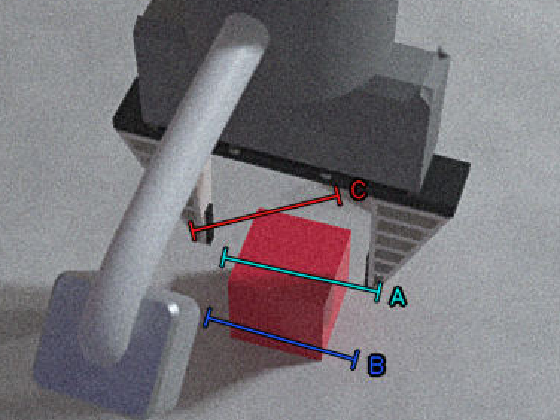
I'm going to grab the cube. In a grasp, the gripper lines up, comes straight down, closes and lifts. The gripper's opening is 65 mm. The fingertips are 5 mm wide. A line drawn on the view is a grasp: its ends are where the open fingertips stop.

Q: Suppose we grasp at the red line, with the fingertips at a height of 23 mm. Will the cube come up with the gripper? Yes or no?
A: No
